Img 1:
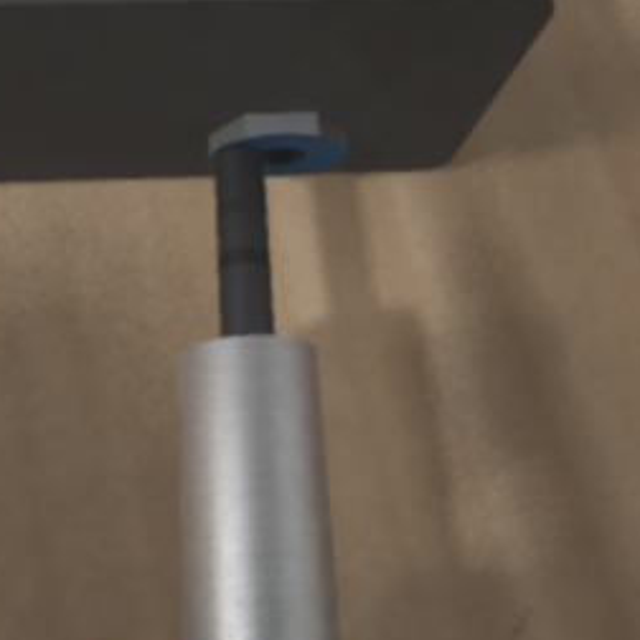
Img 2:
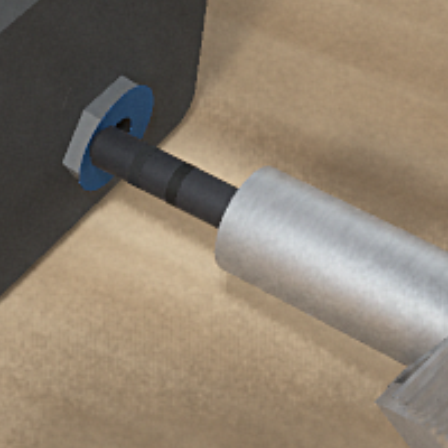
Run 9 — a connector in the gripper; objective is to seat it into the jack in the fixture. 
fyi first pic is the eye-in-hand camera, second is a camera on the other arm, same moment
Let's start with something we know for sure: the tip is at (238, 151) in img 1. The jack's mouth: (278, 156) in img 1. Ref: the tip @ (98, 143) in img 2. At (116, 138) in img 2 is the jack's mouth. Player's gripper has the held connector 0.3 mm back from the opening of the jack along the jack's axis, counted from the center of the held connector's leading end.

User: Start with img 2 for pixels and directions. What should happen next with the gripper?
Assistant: Swing the connector's tail end 4.5° down in the image and 5.4° away from the camera, pivoting on its tip. Move the connector 1.1 mm up in the image and 3.5 mm away from the camera. Then slide it straight in.
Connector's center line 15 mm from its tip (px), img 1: (249, 370)
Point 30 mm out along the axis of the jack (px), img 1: (304, 635)
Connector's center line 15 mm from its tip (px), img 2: (258, 223)
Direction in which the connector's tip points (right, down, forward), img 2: [-0.75, -0.38, 0.55]
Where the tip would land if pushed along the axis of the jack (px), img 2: (95, 141)
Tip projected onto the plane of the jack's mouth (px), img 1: (238, 147)

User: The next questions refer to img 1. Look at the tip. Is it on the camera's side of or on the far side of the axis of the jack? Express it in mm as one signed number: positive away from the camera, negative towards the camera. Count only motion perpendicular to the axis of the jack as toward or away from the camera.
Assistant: -2.3

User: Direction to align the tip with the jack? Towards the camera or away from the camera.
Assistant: Away
